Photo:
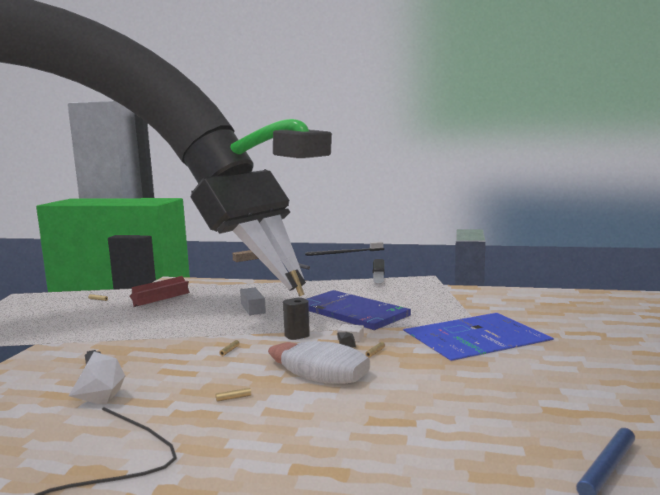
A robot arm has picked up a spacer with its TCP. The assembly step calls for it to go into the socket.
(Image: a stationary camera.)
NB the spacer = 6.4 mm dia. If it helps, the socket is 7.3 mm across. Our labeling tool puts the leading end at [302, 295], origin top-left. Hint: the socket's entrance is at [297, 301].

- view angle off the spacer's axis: 87 deg
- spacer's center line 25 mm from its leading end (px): [293, 273]

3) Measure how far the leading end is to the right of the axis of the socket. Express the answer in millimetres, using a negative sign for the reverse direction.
+4.5
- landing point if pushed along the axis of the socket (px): [302, 299]
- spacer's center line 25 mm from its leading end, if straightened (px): [301, 272]
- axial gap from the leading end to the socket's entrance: 4.2 mm
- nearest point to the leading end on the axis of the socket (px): [297, 297]

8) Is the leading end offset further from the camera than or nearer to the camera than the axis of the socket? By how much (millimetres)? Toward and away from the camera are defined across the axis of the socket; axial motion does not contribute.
Hard to tell from this view: probably between 5.0 mm nearer and 10.0 mm further. I'd look again from closer, or from another side.

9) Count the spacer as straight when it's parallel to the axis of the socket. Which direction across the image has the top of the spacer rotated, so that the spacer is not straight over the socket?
Left

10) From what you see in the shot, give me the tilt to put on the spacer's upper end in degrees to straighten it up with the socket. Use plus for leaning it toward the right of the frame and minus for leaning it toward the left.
19°
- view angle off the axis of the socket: 73 deg

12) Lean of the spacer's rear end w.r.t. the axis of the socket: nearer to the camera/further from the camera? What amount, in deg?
Hard to tell from this view: probably between 1 deg nearer and 29 deg further. I'd look again from closer, or from another side.
